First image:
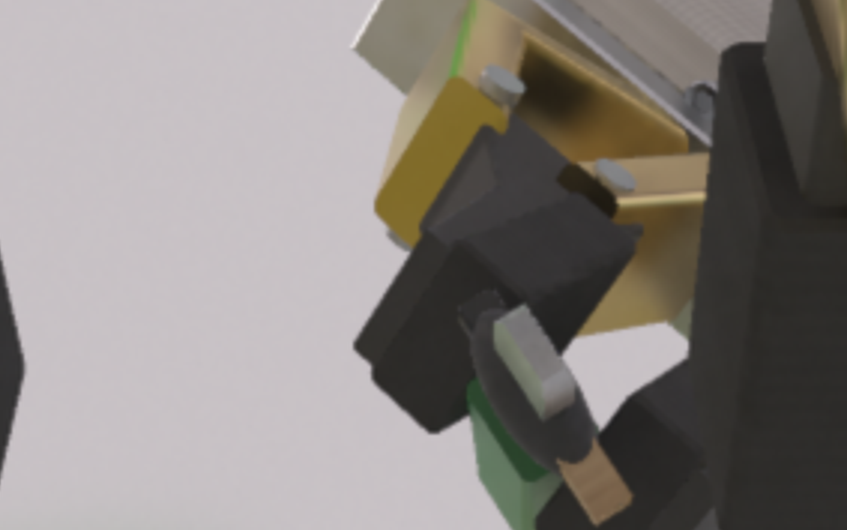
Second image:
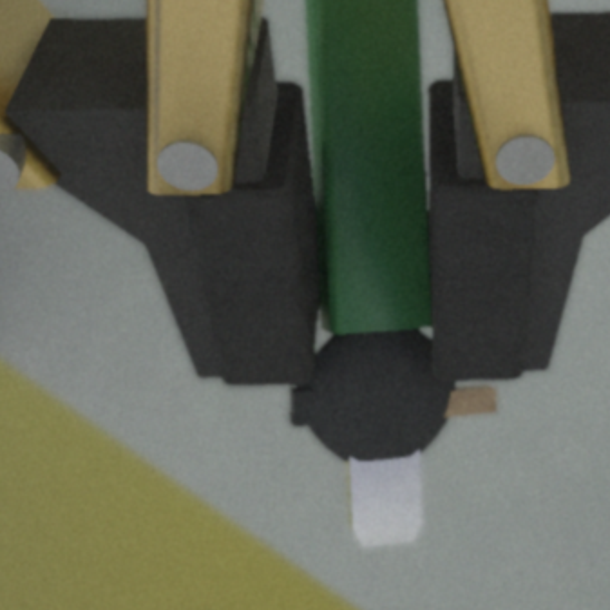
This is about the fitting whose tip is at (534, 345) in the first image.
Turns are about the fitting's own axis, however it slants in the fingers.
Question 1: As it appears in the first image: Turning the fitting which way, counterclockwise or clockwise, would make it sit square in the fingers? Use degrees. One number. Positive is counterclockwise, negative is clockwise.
14

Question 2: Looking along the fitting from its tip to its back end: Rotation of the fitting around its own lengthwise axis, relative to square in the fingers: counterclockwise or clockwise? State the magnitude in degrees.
Clockwise, 14°
